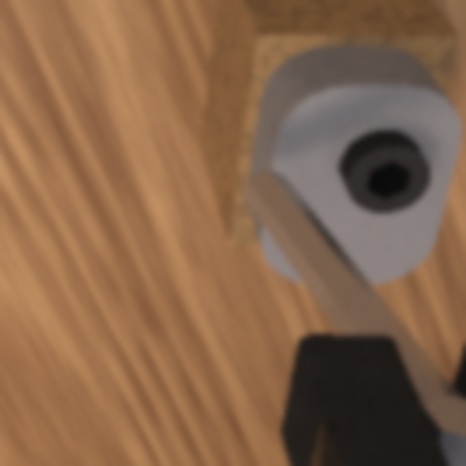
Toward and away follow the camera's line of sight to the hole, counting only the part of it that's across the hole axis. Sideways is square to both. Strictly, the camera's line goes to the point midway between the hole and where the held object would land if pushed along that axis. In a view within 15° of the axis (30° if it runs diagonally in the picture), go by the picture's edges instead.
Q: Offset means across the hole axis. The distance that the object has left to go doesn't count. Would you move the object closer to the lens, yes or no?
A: No
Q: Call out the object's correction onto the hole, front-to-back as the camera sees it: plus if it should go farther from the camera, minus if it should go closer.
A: +9.9 mm
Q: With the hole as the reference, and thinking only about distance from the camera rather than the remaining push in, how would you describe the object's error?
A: Closer to the camera than the target
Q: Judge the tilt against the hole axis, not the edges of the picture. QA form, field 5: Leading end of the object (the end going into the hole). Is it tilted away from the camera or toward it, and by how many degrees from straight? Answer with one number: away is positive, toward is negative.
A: 3°
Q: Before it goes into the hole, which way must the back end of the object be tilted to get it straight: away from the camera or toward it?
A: The back end must be tilted 3° away from the camera.
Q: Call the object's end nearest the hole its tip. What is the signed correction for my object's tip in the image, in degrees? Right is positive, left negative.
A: 10°
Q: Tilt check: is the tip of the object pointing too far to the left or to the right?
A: left
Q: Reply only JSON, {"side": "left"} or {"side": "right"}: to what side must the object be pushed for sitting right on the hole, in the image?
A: {"side": "right"}
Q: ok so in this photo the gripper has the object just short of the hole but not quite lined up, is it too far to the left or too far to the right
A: too far to the left
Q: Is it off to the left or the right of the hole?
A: left
